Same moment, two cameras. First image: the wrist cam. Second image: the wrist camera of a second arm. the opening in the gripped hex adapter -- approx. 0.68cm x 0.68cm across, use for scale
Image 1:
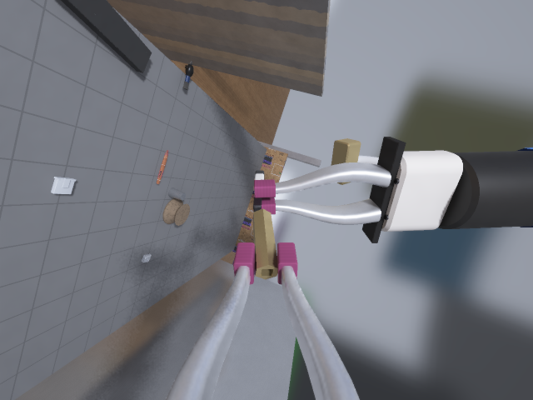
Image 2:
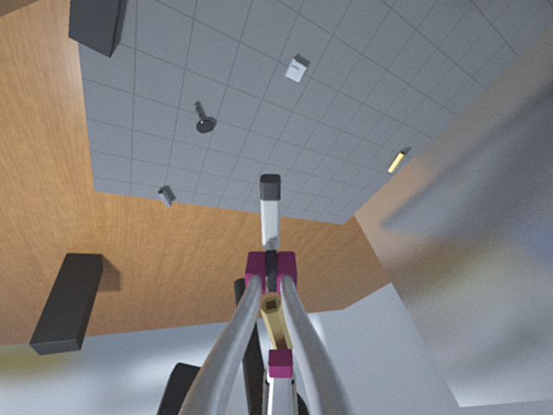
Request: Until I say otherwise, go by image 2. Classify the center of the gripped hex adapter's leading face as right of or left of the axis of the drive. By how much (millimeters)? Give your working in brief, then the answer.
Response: Leading end at [270, 304], drive at [272, 289]
Gap along the axis ≈ 10.3 mm
Pushed straight on, it lands at [270, 294]
Its miss has a component of 1.4 px left
Scale that way ≈ 1.59 px/mm
Offset = 1.4 / 1.59 = 0.9 mm
Answer: 0.9 mm left

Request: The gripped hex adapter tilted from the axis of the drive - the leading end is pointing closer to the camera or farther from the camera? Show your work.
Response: Leading end at [270, 304]
30 mm back along its center line: [279, 334]
If it were straight, that would be at [271, 331]
The difference has a component of 3.5 px closer to the camera
At about 1.4 px/mm, that's 3.5 / 1.4 = 2.5 mm
Its rear end leans asin(2.5 / 30) = 5° that way, so its leading end points farther from the camera
Answer: farther

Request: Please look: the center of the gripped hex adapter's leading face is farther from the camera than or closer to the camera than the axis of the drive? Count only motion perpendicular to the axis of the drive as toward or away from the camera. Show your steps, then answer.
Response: Image 2: leading end at [270, 304], drive at [272, 289]
Image 1: leading end at [261, 215], drive at [257, 209]
Let g be the gap along the axis, d the offset away from image 2's camera, and s the offset to the right in image 2
s ≈ -0.9 mm
In image 2 it looks 9.4 mm out along the axis: 0.63 g - 0.77 d = 9.4
In image 1 it looks 3.6 mm across the axis (right is positive): -1.0 d + 0.06 s = 3.6
Solving: g = 10.5 mm, d = -3.7 mm
Answer: closer

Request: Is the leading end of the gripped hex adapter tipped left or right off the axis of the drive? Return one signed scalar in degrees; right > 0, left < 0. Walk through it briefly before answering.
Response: Leading end at [270, 304]
30 mm back along its center line: [279, 334]
If it were straight, that would be at [271, 331]
The difference has a component of 7.9 px right
At about 1.41 px/mm, that's 7.9 / 1.41 = 5.6 mm
Its rear end leans asin(5.6 / 30) = 11° that way, so its leading end points left
Answer: -11

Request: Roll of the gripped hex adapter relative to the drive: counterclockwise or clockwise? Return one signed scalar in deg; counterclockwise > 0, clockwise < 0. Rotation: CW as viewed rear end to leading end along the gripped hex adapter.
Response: -8

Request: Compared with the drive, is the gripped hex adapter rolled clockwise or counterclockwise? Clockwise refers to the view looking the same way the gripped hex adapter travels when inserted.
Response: clockwise
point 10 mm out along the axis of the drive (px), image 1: [256, 216]
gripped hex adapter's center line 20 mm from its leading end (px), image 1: [263, 236]
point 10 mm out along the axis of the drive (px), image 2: [272, 299]
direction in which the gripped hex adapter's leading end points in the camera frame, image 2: [-0.19, -0.88, -0.44]
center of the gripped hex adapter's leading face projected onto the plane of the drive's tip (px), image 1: [261, 208]
